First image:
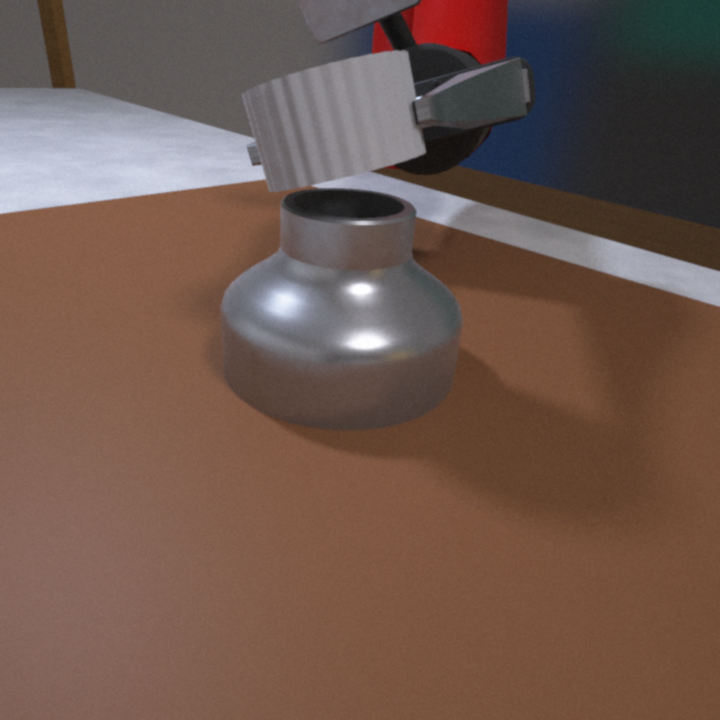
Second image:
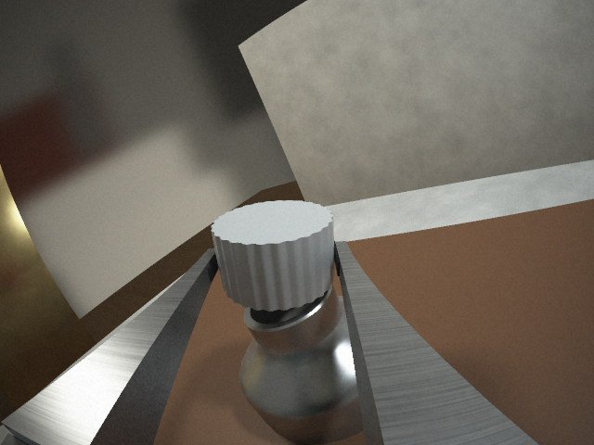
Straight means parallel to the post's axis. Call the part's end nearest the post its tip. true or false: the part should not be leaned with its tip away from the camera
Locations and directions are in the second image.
true
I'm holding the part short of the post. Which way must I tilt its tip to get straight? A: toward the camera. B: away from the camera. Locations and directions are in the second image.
A
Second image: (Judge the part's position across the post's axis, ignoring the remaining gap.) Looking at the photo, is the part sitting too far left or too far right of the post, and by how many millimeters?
Too far right, 1.4 mm
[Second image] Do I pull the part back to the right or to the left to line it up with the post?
left
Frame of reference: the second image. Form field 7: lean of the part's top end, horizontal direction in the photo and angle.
Right, 17°
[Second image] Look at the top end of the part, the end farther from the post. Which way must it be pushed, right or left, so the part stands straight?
Left
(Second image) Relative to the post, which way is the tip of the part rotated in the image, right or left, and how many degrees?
Left, 17 degrees
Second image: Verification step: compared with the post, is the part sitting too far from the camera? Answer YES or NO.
YES
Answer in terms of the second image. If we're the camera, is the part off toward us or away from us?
away from us
